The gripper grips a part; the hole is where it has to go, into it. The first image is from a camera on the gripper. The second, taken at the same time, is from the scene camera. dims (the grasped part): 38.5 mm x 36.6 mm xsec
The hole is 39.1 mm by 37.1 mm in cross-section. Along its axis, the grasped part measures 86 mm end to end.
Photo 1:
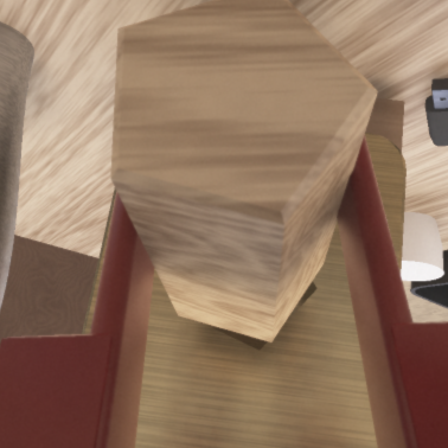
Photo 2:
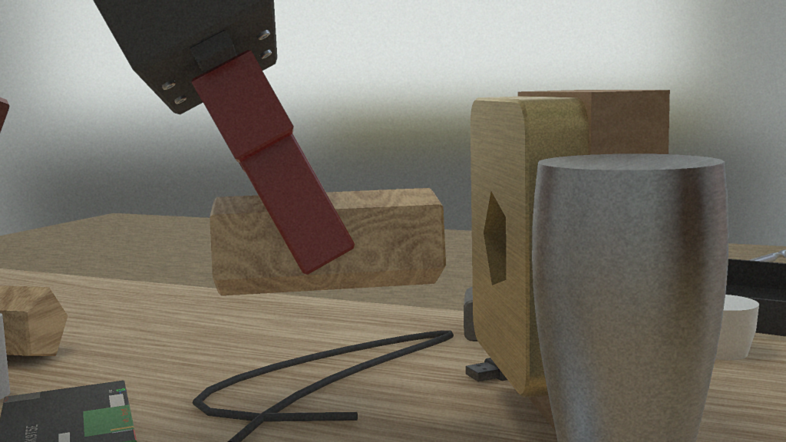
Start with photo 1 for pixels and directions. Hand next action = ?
Turn the part 9° clockwise, as seen from its tail end. Move the part 3.3 mm toward the top of the picture. Then guide it straight in.
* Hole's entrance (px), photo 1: [246, 279]
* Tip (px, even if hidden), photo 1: [243, 268]
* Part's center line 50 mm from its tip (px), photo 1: [238, 193]
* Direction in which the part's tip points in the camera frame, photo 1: [0.01, 0.38, 0.93]
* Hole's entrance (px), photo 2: [495, 241]
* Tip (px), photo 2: [437, 235]
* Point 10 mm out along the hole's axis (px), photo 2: [470, 242]
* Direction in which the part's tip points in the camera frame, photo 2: [0.99, -0.05, 0.12]
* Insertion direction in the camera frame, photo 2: [0.99, -0.05, 0.12]
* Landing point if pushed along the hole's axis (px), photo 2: [495, 232]
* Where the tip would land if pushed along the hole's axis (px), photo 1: [244, 290]

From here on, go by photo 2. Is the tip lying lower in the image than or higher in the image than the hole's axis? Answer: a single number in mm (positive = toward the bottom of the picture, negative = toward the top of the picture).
-3.3

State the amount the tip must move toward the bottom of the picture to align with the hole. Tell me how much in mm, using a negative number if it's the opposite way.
3.3
